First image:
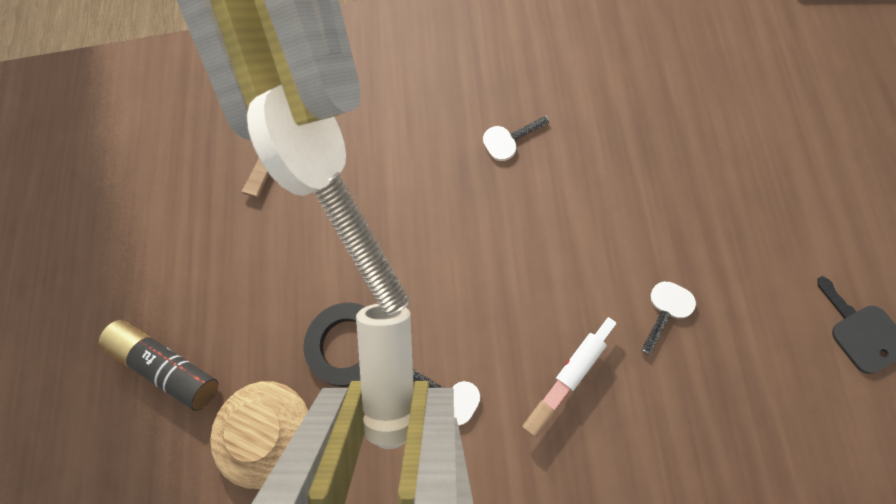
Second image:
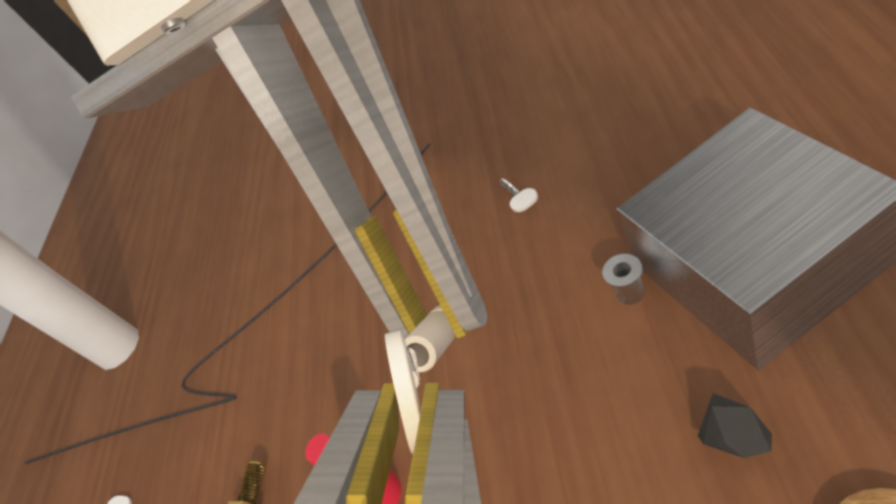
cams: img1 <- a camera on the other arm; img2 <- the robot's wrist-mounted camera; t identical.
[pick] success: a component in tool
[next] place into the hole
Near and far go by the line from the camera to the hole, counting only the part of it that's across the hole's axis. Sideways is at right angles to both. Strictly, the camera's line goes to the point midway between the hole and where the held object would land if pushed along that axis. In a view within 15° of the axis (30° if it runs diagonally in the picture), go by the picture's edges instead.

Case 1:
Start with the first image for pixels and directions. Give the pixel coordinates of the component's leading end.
[396, 307]
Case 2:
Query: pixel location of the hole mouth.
[383, 312]
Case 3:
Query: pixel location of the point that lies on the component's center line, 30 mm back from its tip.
[301, 138]
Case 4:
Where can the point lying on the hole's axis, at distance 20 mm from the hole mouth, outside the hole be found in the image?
[376, 190]
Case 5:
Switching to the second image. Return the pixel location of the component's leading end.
[405, 357]
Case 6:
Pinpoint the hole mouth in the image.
[416, 354]
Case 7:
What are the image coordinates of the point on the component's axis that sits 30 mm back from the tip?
[406, 390]
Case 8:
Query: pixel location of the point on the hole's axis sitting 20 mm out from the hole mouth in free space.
[382, 395]
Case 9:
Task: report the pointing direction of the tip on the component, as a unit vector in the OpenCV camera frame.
[-0.09, -0.04, 1.00]
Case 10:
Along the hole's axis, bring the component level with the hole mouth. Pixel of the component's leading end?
[406, 355]
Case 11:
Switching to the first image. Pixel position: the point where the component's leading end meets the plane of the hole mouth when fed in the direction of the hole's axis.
[397, 313]
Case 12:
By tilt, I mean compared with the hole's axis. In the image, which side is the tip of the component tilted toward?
Right
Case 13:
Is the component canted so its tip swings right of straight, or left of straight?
Right
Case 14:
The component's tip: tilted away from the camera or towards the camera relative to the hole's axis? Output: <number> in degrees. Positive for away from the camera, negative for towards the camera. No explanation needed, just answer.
0
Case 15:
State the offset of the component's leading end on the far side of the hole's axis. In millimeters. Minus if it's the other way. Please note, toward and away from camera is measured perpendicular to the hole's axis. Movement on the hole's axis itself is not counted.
-1
